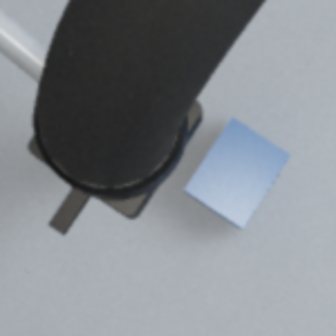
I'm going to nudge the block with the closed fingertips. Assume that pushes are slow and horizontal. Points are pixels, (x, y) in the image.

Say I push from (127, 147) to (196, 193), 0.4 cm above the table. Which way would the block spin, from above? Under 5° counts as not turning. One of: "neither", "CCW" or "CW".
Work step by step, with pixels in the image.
In the image, it goes mostly right.
The center of mass is at (237, 173).
The push's line passes below the center of mass.
Pushing right, below the center of mass, turns it counterclockwise.
Answer: CCW
